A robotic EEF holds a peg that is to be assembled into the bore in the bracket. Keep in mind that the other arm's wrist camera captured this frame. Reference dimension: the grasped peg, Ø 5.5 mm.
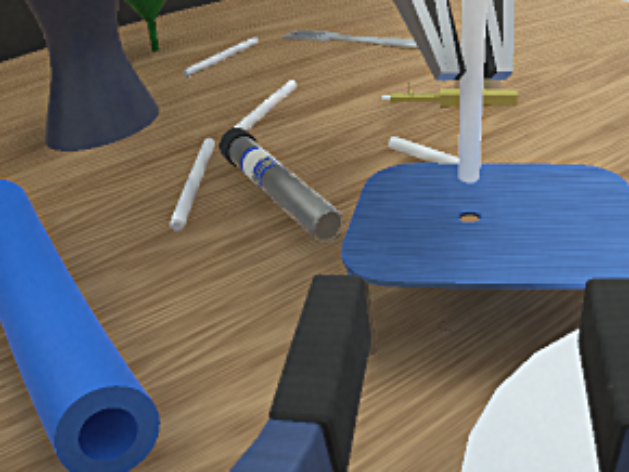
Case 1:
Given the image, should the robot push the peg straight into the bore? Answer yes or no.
No. Swing the peg's tail end 9° further from the camera, pivoting on its tip. Then slide it straight in.
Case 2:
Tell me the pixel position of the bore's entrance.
[469, 215]
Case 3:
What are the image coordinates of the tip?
[468, 178]
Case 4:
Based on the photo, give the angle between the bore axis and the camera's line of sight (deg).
58
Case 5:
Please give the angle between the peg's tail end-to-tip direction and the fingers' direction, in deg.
56
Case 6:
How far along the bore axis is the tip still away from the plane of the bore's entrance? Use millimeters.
11.4 mm
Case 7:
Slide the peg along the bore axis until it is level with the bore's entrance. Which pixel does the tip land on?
[469, 215]
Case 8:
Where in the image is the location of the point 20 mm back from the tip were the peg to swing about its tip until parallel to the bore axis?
[468, 108]
